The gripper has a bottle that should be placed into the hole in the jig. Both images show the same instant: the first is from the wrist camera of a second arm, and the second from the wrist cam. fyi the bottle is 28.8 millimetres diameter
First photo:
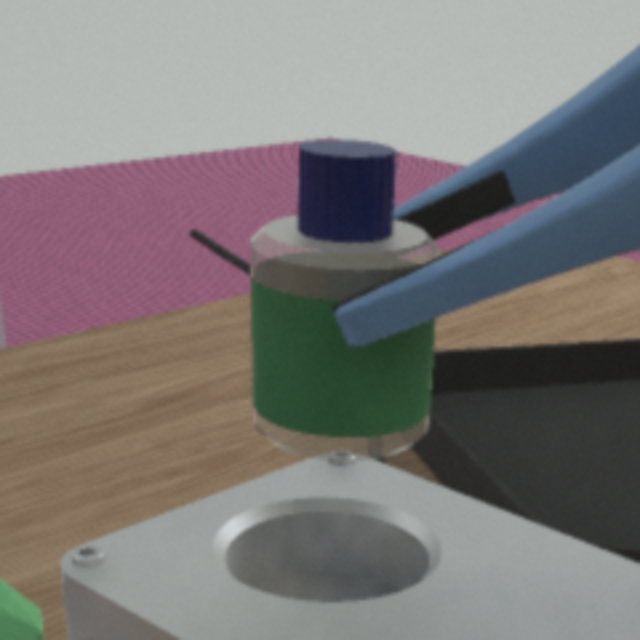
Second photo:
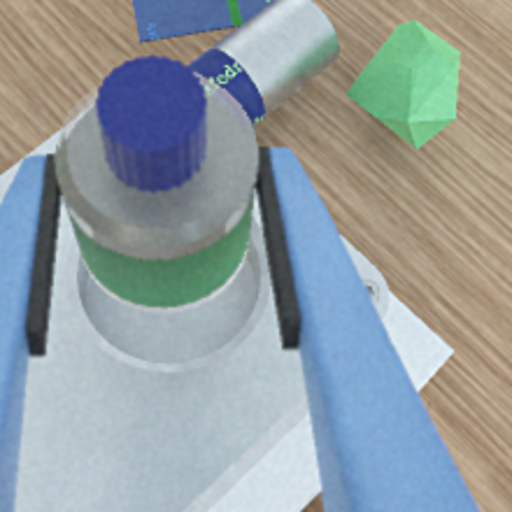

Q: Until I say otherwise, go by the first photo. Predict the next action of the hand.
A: It's lined up and straight, so guide it straight in.
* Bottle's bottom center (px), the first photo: x=341, y=431
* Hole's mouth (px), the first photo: x=328, y=545
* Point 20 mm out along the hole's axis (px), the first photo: x=330, y=437
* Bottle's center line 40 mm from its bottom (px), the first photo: x=346, y=178
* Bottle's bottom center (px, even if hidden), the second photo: x=164, y=235
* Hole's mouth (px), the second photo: x=168, y=268
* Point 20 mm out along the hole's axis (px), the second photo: x=164, y=227
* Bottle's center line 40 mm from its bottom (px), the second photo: x=152, y=118
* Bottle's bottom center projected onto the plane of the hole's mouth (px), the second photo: x=168, y=277
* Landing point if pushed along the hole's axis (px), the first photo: x=338, y=545
